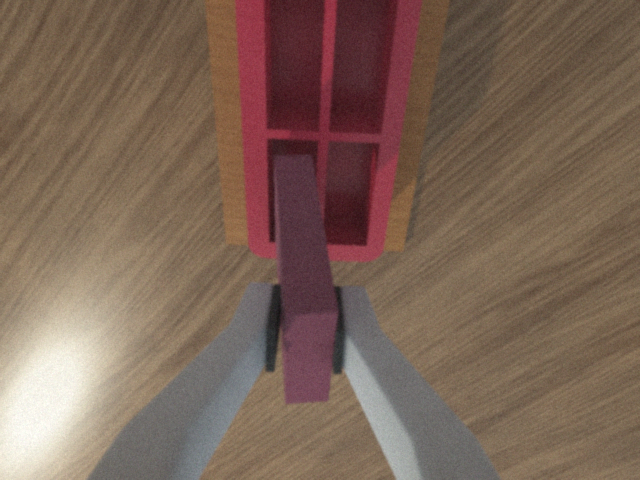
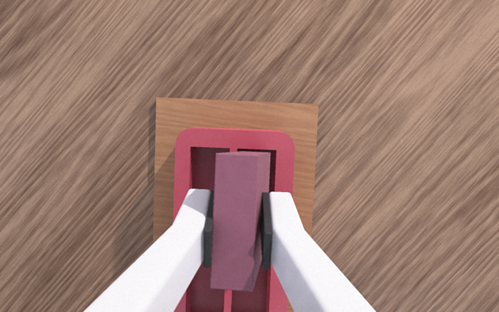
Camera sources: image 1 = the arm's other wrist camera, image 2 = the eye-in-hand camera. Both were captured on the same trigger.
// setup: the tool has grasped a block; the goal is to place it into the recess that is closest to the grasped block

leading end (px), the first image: x=292, y=201
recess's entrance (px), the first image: x=292, y=195
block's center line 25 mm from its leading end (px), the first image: x=297, y=246
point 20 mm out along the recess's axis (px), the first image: x=289, y=226
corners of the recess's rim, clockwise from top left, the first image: x=266, y=138, x=318, y=140, x=313, y=244, x=268, y=242
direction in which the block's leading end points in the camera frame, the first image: [-0.10, -0.66, 0.74]
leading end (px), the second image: x=254, y=196
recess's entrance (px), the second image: x=254, y=198
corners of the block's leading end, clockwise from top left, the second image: x=242, y=151, x=270, y=152, x=266, y=241, x=238, y=239
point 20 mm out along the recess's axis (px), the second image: x=256, y=207
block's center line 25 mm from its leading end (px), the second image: x=249, y=202
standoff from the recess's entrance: 2.2 mm
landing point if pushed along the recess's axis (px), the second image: x=254, y=195
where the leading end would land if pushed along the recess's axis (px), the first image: x=292, y=198
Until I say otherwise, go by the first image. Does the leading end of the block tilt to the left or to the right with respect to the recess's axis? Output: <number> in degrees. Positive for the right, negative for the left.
-6.8
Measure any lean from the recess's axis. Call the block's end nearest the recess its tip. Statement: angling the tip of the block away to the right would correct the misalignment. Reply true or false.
true
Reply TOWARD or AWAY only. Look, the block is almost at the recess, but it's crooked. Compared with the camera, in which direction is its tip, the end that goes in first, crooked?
TOWARD
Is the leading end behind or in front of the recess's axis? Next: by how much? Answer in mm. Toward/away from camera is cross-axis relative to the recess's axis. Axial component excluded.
1.4 mm behind
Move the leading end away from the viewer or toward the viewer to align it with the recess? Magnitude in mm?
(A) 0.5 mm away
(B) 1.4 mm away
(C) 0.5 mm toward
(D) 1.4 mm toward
D
